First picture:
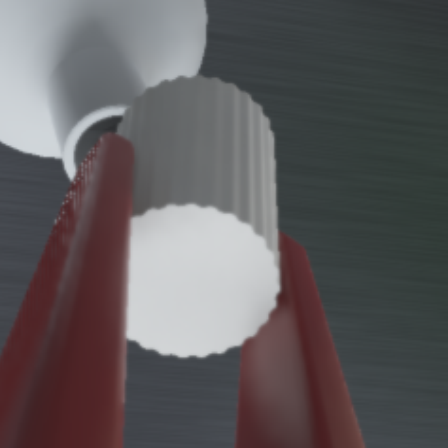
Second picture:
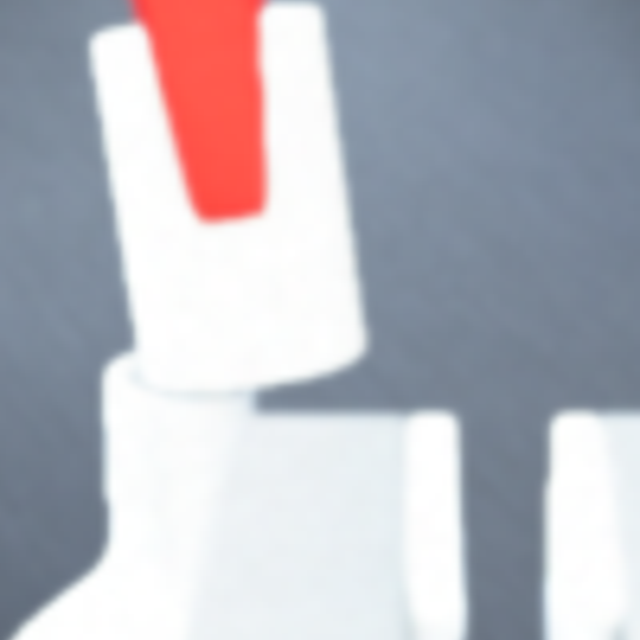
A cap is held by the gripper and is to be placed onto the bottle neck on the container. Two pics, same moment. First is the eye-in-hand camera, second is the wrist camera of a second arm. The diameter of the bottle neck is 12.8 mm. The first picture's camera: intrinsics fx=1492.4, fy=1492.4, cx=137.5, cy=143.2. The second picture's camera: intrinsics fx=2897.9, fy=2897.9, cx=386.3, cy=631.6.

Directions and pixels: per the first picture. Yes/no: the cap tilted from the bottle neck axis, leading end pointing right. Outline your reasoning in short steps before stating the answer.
Leading end at (194, 145)
20 mm back along its center line: (189, 237)
If it were straight, that would be at (236, 238)
The difference has a component of 43.4 px left
At about 9.49 px/mm, that's 43.4 / 9.49 = 4.6 mm
Its back end leans asin(4.6 / 20) = 13° that way, so its leading end points right
=> yes
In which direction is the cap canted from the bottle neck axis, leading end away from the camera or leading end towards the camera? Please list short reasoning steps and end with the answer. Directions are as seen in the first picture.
Leading end at (194, 145)
20 mm back along its center line: (189, 237)
If it were straight, that would be at (236, 238)
The difference has a component of 14.4 px towards the camera
At about 7.72 px/mm, that's 14.4 / 7.72 = 1.9 mm
Its back end leans asin(1.9 / 20) = 5° that way, so its leading end points away from the camera
=> away
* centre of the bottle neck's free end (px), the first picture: (116, 153)
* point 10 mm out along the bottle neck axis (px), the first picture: (132, 197)
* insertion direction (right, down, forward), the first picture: [-0.19, -0.49, 0.85]
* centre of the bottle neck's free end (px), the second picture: (181, 375)
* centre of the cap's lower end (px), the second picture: (255, 361)
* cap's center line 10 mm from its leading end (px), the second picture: (238, 246)
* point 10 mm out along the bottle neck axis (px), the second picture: (177, 268)
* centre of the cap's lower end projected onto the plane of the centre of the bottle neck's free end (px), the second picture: (256, 402)
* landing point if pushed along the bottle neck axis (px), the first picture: (187, 130)
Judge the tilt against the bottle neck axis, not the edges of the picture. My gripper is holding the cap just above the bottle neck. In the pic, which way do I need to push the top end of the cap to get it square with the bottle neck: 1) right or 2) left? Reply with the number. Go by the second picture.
1
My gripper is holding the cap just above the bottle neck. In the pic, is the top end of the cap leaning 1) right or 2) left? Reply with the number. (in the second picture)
2
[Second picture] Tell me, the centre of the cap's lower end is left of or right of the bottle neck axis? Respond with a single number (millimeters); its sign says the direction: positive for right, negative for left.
6.5
